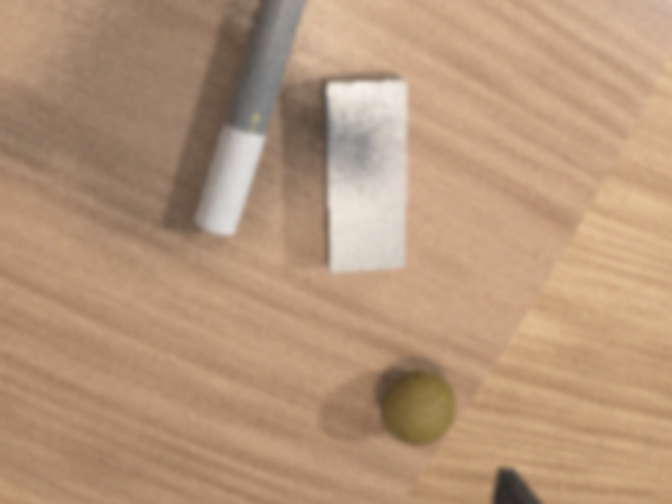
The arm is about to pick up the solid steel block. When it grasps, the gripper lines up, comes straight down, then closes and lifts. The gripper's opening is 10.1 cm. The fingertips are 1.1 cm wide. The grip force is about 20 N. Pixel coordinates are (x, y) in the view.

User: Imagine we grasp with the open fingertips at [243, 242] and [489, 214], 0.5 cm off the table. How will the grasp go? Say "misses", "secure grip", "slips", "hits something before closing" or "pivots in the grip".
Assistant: secure grip
